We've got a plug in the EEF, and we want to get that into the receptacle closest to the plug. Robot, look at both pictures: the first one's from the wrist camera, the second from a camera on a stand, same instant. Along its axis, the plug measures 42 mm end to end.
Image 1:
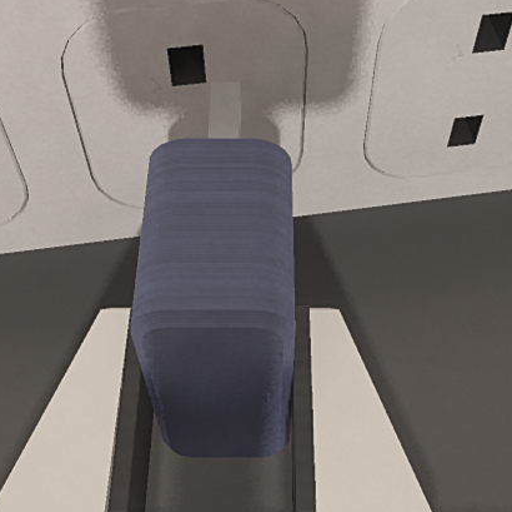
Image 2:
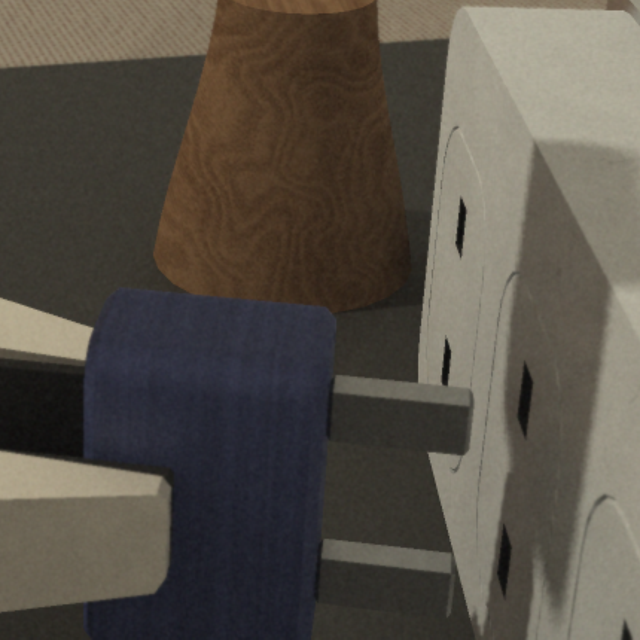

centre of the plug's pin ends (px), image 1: (229, 146)
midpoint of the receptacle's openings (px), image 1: (193, 117)
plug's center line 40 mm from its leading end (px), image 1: (220, 387)
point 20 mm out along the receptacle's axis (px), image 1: (206, 218)
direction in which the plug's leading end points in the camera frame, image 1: [0.00, -0.82, 0.57]
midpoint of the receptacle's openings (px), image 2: (514, 482)
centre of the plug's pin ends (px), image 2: (462, 506)
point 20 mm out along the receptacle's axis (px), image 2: (341, 477)
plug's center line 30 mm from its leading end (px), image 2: (199, 477)
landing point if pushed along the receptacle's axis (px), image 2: (522, 507)
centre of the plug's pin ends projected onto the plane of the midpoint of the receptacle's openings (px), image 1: (224, 114)
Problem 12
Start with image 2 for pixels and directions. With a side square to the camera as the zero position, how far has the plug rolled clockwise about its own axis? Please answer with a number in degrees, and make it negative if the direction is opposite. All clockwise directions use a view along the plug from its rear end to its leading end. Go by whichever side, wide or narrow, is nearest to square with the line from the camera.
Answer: 33
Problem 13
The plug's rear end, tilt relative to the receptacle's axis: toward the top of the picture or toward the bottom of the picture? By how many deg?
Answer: up, 5 deg
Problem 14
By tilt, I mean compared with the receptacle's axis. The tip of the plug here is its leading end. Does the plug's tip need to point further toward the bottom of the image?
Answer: No
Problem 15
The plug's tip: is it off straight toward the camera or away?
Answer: Toward, by 8°.
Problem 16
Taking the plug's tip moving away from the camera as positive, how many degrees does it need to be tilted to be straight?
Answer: 8°
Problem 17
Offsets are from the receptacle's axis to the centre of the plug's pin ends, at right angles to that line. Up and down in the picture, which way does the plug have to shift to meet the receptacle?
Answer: Up
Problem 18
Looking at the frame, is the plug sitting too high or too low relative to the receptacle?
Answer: Too low
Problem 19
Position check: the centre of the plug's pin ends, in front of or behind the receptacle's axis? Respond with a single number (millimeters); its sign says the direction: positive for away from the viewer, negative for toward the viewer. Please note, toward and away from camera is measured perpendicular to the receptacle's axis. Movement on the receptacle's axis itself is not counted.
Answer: -4.1
